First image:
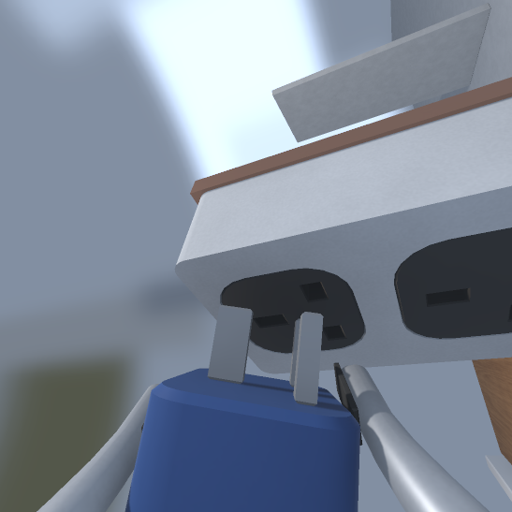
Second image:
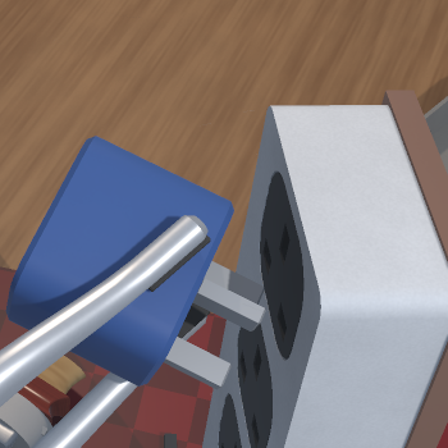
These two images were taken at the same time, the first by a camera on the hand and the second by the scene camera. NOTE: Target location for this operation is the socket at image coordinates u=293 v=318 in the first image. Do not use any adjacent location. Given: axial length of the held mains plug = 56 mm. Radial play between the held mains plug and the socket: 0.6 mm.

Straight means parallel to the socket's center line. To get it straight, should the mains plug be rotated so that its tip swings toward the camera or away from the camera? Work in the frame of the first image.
Away from the camera
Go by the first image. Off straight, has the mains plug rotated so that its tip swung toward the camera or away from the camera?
Toward the camera
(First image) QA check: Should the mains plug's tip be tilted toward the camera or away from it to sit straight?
The tip should be tilted 28° away from the camera.
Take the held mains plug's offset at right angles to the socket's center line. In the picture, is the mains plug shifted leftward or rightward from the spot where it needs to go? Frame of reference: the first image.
It's shifted leftward.
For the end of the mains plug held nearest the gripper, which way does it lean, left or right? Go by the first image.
left
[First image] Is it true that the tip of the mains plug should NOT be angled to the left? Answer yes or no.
no
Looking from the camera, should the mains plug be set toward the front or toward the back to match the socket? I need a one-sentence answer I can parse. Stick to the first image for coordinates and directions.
It should be set toward the back.
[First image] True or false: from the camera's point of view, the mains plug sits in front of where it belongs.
True
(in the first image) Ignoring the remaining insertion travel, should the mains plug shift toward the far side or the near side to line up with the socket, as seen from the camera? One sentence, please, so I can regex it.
It should shift toward the far side.
